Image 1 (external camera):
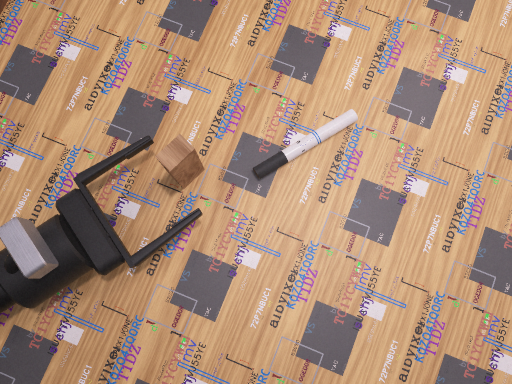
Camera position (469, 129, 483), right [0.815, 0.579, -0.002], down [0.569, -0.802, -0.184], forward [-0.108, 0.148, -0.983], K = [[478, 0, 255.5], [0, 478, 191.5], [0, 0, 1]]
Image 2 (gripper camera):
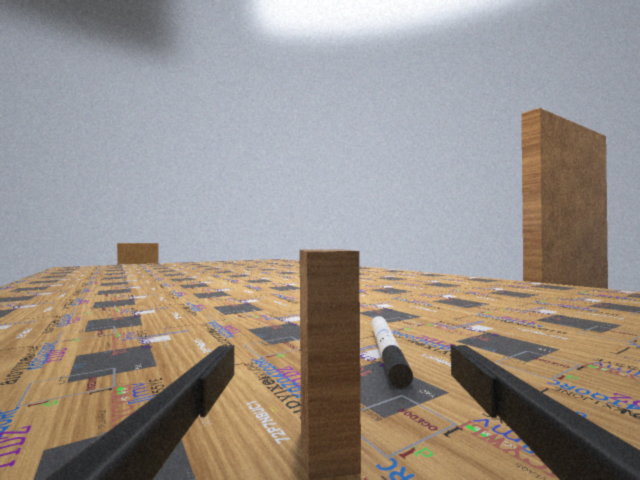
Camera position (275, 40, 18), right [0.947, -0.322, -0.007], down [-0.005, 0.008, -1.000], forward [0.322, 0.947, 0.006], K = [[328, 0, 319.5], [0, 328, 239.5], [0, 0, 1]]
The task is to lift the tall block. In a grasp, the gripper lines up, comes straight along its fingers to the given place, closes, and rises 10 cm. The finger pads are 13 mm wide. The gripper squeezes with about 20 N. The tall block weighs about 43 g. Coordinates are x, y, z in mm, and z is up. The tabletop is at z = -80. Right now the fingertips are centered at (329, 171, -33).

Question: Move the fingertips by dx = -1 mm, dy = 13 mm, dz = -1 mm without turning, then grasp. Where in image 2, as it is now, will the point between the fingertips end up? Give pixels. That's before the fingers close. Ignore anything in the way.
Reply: (329, 352)

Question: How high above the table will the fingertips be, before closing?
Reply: 46 mm

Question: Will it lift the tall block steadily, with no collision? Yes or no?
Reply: Yes

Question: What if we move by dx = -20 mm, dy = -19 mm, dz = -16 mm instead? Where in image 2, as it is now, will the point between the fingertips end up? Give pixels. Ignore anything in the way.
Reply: (310, 428)

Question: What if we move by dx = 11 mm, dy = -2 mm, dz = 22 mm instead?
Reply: (365, 306)

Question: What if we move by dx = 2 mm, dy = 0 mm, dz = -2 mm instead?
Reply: (346, 364)

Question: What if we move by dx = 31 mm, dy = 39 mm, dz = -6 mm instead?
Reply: (364, 339)
